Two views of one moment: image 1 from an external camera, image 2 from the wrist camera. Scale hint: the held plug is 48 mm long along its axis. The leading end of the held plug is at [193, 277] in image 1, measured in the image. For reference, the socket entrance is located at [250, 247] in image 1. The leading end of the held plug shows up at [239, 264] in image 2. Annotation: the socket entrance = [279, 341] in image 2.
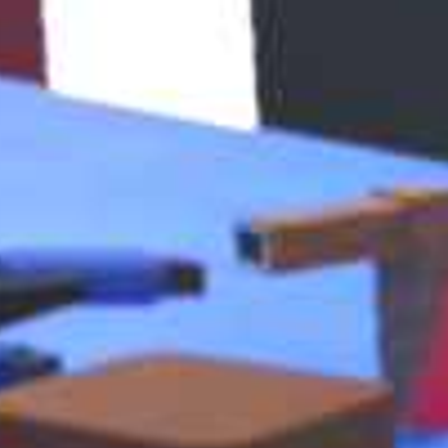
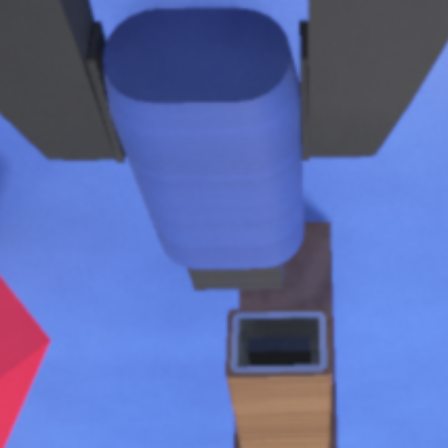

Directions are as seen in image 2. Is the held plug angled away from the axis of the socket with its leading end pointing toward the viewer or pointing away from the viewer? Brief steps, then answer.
If it were straight, the held plug would be seen about 31° from end-on
It's seen about 24° from end-on
Its back end leans 31 - 24 = 7° toward the viewer, so its leading end points away from the viewer
=> away
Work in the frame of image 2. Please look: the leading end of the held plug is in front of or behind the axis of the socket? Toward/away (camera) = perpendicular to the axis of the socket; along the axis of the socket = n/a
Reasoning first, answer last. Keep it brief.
Image 2: leading end at [239, 264], socket at [279, 341]
Image 1: leading end at [193, 277], socket at [250, 247]
Let g be the gap along the axis, d the offset away from image 2's camera, and s the offset to the right in image 2
s ≈ -4.4 mm
In image 2 it looks 11.0 mm out along the axis: 0.44 g + 0.9 d + 0.03 s = 11.0
In image 1 it looks 13.3 mm out along the axis: 0.89 g + 0.04 d + 0.46 s = 13.3
Solving: g = 17.0 mm, d = 4.0 mm
=> behind
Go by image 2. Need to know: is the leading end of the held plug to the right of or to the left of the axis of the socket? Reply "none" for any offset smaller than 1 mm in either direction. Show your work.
Leading end at [239, 264], socket at [279, 341]
Gap along the axis ≈ 17.0 mm
Pushed straight in, it lands at [247, 321]
Its miss has a component of 29.2 px to the left
Scale that way ≈ 6.59 px/mm
Offset = 29.2 / 6.59 = 4.4 mm
=> left
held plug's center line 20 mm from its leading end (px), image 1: [111, 277]
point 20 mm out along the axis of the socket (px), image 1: [170, 259]
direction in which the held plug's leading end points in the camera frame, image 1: [0.89, -0.04, 0.45]
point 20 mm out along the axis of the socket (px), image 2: [273, 275]
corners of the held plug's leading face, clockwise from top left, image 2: [196, 240], [283, 238], [283, 289], [194, 291]
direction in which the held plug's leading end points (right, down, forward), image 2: [-0.03, 0.44, 0.90]
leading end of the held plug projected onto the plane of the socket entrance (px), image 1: [262, 265]
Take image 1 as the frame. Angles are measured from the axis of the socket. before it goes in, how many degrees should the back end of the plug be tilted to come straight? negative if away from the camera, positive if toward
-2°
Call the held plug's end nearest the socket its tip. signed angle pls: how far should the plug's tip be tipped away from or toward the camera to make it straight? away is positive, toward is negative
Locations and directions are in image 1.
-2°
